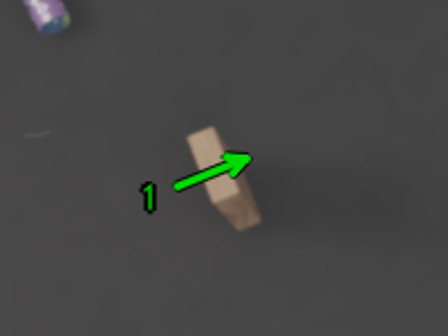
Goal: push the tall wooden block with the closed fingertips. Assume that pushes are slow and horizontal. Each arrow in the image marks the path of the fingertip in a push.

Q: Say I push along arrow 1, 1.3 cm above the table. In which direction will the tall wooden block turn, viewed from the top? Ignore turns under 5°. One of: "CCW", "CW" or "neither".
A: CW
